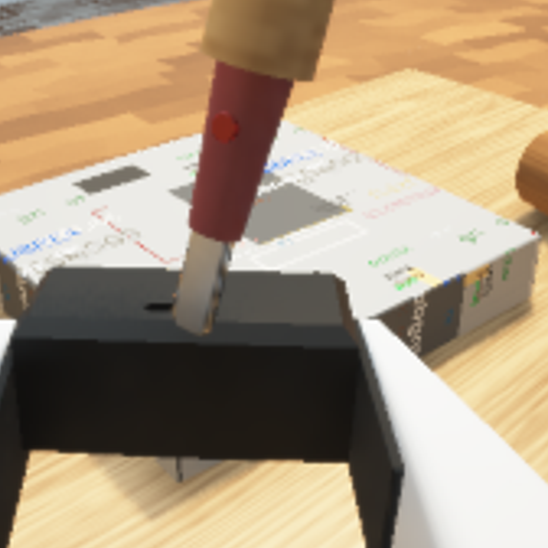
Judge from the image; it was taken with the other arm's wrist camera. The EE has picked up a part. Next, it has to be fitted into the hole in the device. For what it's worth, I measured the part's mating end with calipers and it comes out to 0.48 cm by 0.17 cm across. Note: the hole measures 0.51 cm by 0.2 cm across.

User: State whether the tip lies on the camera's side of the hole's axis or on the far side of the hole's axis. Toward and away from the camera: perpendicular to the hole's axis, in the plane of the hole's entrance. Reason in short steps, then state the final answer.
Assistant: Tip at (189, 327), hole at (167, 307)
Gap along the axis ≈ 0.9 mm
Pushed straight in, it lands at (189, 335)
Its miss has a component of 27.7 px towards the camera
Scale that way ≈ 4.15 px/mm
Offset = 27.7 / 4.15 = 6.7 mm
=> camera's side
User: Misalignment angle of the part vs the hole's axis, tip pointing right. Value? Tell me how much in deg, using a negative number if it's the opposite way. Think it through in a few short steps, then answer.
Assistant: Tip at (189, 327)
30 mm back along its center line: (264, 32)
If it were straight, that would be at (190, 23)
The difference has a component of 73.8 px right
At about 11.21 px/mm, that's 73.8 / 11.21 = 6.6 mm
Its rear end leans asin(6.6 / 30) = 13° that way, so its tip points left
=> -13
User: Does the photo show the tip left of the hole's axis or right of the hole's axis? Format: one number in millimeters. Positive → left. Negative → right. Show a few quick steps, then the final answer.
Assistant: Tip at (189, 327), hole at (167, 307)
Gap along the axis ≈ 0.9 mm
Pushed straight in, it lands at (189, 335)
Its miss has a component of 22.3 px right
Scale that way ≈ 9.67 px/mm
Offset = 22.3 / 9.67 = 2.3 mm
=> -2.3
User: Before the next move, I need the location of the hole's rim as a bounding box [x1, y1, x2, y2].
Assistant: [143, 303, 191, 312]
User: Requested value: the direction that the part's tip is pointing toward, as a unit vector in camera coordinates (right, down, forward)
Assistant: [-0.22, 0.89, 0.41]
